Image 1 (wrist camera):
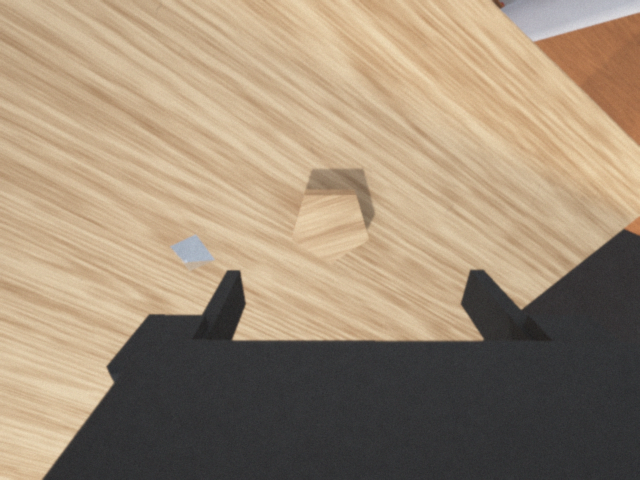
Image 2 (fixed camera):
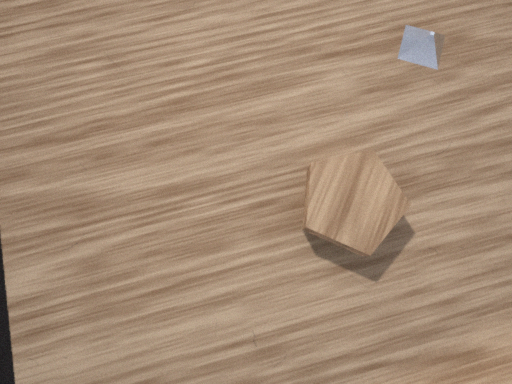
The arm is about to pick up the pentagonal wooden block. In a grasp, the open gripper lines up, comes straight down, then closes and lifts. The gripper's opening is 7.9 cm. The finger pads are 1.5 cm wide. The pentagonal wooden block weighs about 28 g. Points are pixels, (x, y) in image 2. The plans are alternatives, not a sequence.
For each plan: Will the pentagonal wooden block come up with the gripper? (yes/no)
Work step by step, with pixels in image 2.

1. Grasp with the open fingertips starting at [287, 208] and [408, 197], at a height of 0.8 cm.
Way in: clear.
The fingers overlap it by 0.8 cm from their tips.
Width at the pads: 6.5 cm
Once gripped, the pads press on it about 5° from head-on.
Weight: about 28 g
Center of mass: [350, 201], 0.1 cm horizontally from the middle of where it's gripped
The pads can hold that.
Answer: yes

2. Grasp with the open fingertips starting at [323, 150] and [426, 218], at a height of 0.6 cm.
Way in: clear.
The fingers overlap it by 1.0 cm from their tips.
Width at the pads: 5.7 cm
Once gripped, the pads press on it about 20° from head-on.
Weight: about 28 g
Center of mass: [350, 201], 1.9 cm horizontally from the middle of where it's gripped
The pads can hold that.
Answer: yes

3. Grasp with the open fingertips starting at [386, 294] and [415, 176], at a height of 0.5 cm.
Way in: clear.
The fingers overlap it by 1.1 cm from their tips.
They only catch its edge, so the first finger pushes it aside.
Answer: no
